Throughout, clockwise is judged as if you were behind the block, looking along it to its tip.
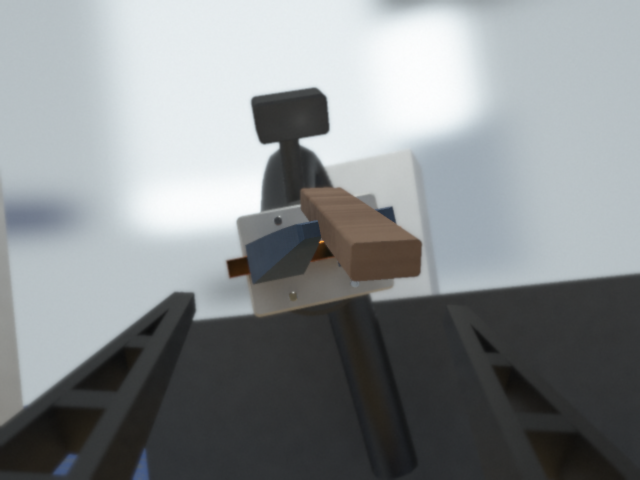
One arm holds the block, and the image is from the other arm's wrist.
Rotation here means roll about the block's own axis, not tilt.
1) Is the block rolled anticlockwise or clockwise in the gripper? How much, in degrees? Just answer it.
8° anticlockwise
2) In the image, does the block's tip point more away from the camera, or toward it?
Toward
